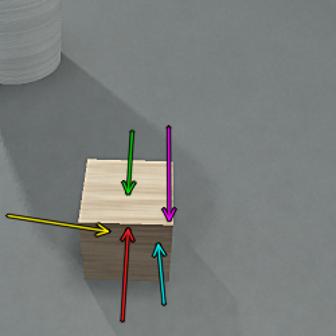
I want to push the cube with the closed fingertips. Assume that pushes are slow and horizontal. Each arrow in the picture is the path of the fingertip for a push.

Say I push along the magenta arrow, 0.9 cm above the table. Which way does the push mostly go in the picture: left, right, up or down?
down

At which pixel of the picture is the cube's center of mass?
(128, 220)

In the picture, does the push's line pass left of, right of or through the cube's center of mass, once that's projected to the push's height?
Right of it

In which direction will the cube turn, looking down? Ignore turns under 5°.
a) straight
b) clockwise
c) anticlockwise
b
